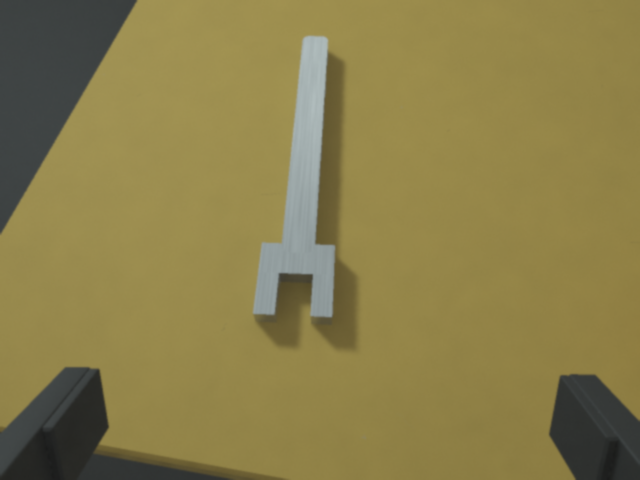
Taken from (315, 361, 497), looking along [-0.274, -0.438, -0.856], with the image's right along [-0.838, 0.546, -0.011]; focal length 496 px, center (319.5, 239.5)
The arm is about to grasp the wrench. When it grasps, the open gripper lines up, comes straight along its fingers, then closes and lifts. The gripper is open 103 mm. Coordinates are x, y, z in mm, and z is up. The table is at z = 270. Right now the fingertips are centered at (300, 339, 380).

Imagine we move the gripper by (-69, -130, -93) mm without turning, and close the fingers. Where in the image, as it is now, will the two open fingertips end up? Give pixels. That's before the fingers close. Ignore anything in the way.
(205, 164) and (395, 166)

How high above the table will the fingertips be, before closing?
17 mm

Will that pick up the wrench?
No.
